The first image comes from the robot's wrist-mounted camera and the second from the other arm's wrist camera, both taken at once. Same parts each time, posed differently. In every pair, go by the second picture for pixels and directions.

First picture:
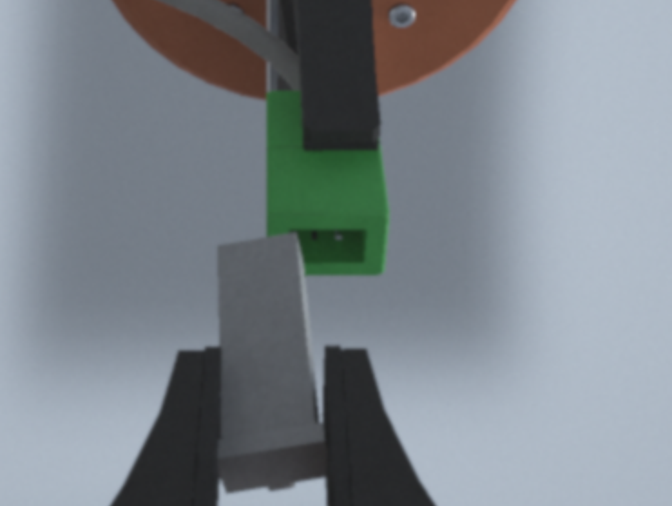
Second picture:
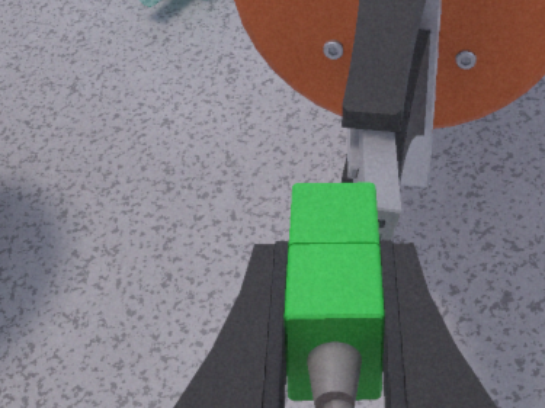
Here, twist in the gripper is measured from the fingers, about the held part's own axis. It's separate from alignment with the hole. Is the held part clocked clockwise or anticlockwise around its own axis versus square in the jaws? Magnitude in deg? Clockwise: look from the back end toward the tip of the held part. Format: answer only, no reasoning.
10 degrees anticlockwise
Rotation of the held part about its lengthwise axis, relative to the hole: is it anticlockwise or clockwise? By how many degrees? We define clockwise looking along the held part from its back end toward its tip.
10 degrees anticlockwise
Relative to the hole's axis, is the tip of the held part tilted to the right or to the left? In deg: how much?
0 degrees
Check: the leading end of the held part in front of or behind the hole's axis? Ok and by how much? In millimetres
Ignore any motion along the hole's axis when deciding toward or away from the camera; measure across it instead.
8.4 mm behind
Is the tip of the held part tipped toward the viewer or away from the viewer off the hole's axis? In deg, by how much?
3 degrees away
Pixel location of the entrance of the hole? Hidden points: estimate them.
(334, 222)
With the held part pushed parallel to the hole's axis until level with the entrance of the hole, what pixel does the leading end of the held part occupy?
(379, 264)

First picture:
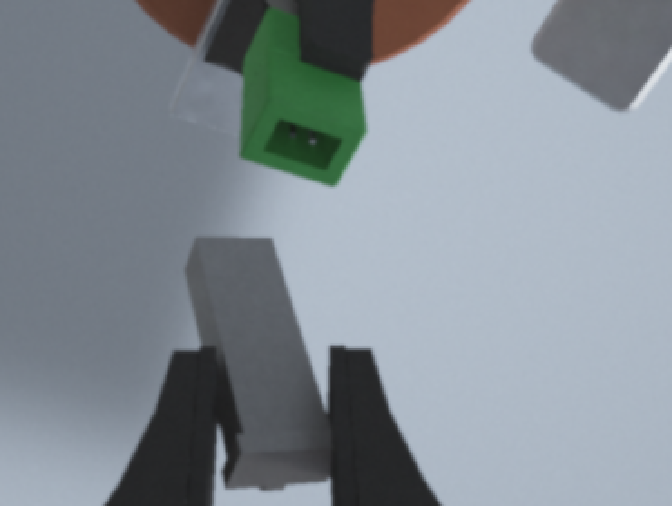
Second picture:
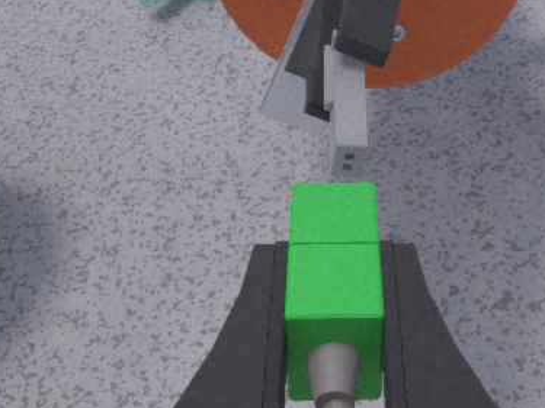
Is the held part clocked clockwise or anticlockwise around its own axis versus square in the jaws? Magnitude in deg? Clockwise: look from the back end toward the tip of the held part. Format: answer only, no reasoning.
16 degrees clockwise
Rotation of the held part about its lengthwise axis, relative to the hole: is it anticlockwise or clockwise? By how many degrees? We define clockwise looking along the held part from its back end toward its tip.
6 degrees anticlockwise
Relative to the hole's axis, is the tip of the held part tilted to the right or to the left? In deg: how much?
0 degrees
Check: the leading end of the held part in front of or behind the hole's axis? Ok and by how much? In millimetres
11.0 mm behind
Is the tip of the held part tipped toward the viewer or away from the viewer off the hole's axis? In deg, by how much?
15 degrees away
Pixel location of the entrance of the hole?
(334, 222)
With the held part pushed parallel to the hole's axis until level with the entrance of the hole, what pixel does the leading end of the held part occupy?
(351, 278)

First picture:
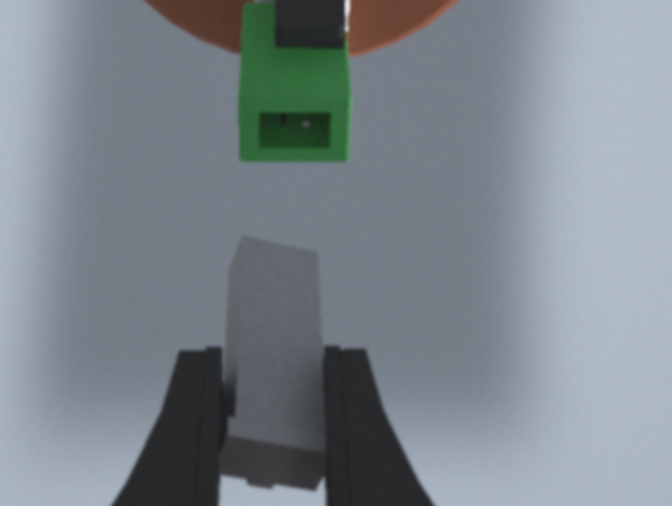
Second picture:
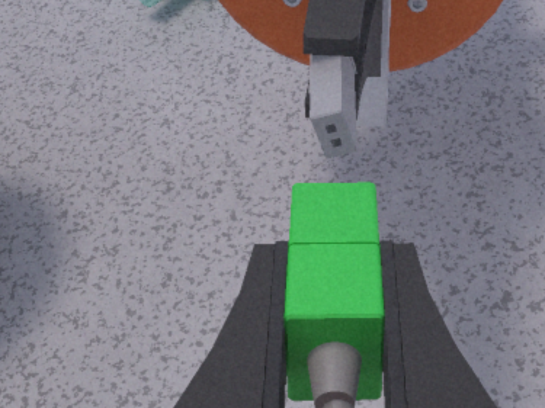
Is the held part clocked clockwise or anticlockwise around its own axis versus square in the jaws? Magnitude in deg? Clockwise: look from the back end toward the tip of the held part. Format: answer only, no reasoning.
17 degrees clockwise
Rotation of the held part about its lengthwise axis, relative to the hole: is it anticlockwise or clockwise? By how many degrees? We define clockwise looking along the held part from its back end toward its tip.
17 degrees clockwise
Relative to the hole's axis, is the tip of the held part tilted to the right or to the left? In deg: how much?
0 degrees
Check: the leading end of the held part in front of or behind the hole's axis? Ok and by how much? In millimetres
2.7 mm behind
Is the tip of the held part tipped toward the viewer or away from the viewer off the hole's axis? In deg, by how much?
0 degrees
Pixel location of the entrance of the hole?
(334, 222)
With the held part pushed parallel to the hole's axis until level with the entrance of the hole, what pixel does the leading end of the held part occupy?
(334, 236)

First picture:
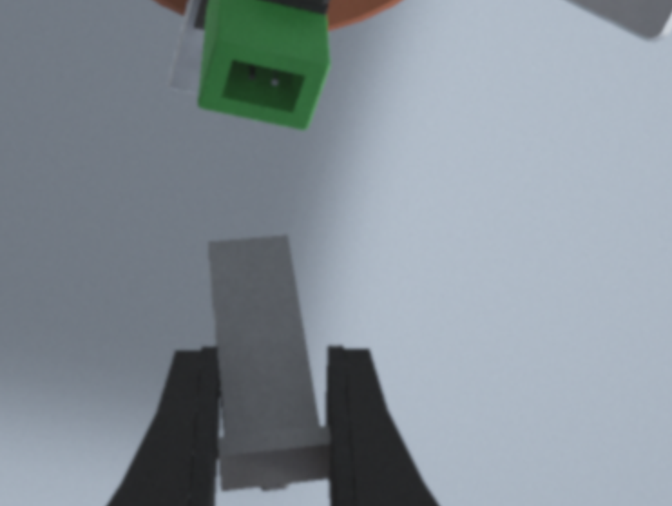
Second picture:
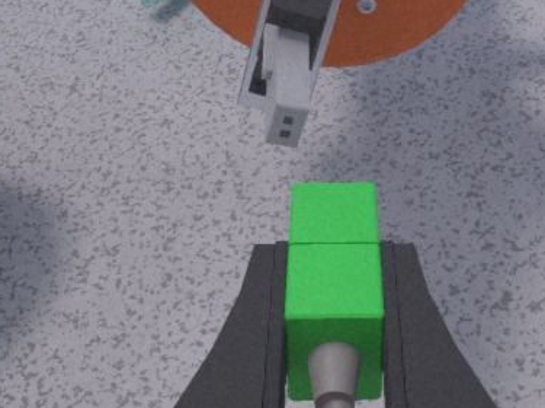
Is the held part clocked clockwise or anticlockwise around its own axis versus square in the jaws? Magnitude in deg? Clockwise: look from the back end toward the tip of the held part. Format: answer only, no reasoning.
0 degrees
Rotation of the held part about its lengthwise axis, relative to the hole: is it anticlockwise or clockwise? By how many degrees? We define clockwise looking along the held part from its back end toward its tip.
15 degrees anticlockwise
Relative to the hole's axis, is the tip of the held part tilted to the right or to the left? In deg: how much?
2 degrees right
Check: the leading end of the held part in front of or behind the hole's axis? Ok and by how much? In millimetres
0.1 mm in front
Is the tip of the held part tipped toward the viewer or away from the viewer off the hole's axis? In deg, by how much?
7 degrees away
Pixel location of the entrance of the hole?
(334, 222)
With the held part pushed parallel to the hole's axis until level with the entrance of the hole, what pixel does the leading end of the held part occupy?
(279, 220)
